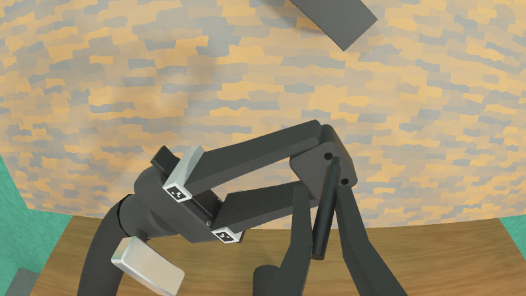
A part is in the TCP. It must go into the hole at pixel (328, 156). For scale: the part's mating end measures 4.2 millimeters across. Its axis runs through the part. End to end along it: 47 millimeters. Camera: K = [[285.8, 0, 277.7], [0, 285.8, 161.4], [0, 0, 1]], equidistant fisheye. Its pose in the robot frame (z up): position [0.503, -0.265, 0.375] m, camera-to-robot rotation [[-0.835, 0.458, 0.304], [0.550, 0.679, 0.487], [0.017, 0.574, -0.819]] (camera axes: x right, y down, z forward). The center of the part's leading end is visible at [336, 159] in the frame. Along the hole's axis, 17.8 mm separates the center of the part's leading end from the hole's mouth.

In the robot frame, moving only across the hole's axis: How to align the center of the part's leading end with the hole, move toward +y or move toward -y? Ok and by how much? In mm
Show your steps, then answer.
Move to the right ≈ -3.7 mm, along [-0.95, 0.32, 0.06]
Move away from the viewer ≈ 10.6 mm, along [0.32, 0.95, -0.01]
y: -3.7 × 0.32 + 10.6 × 0.95 = 8.9 mm
So: +y, 8.9 mm
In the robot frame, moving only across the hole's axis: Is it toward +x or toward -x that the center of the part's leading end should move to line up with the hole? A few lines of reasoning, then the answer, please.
Move to the right ≈ -3.7 mm, along [-0.95, 0.32, 0.06]
Move away from the viewer ≈ 10.6 mm, along [0.32, 0.95, -0.01]
x: -3.7 × -0.95 + 10.6 × 0.32 = 6.9 mm
So: +x
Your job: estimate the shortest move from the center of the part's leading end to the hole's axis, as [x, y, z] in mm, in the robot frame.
[6.8, 8.9, -0.3]
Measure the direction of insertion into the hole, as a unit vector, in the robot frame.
[-0.06, 0.01, -1.00]
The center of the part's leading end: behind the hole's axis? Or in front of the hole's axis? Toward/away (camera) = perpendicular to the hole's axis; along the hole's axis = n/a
in front
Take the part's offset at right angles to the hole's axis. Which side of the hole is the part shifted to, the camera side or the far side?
The camera side, 10.6 mm.
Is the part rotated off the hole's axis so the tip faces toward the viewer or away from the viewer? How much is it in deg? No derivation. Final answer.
toward, 13 degrees
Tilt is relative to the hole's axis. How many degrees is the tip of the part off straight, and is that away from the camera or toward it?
13°, toward the camera
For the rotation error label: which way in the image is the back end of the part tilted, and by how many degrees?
Left, 17°
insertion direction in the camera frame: [0.04, -0.59, 0.80]
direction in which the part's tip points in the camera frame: [0.27, -0.77, 0.58]
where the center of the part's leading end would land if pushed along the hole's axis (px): [332, 138]
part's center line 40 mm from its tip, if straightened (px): [349, 226]
